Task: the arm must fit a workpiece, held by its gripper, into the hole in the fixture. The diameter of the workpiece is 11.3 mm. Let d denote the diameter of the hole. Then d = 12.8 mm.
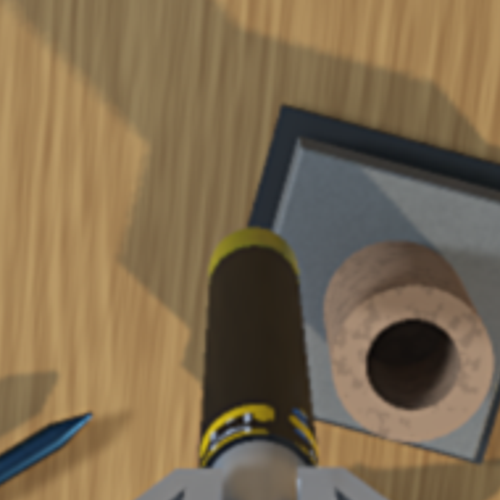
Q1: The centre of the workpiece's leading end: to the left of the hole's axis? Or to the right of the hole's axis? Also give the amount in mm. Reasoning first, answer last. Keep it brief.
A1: Leading end at (253, 268), hole at (412, 364)
Gap along the axis ≈ 11.2 mm
Pushed straight in, it lands at (253, 251)
Its miss has a component of 160.1 px to the left
Scale that way ≈ 7.48 px/mm
Offset = 160.1 / 7.48 = 21.4 mm
Final answer: 21.4 mm left
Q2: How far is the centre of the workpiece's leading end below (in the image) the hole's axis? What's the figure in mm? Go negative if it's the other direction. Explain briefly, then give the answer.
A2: Leading end at (253, 268), hole at (412, 364)
Gap along the axis ≈ 11.2 mm
Pushed straight in, it lands at (253, 251)
Its miss has a component of 112.7 px toward the top of the picture
Scale that way ≈ 7.29 px/mm
Offset = 112.7 / 7.29 = 15.5 mm
Final answer: -15.5
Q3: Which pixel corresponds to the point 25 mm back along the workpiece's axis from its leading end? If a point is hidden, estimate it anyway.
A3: (255, 325)
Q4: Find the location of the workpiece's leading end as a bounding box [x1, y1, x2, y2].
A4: [217, 233, 289, 302]
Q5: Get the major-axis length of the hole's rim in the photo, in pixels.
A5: 95
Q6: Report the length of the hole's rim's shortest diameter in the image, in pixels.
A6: 91
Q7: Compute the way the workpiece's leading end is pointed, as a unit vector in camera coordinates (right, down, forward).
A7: [0.00, -0.26, 0.97]
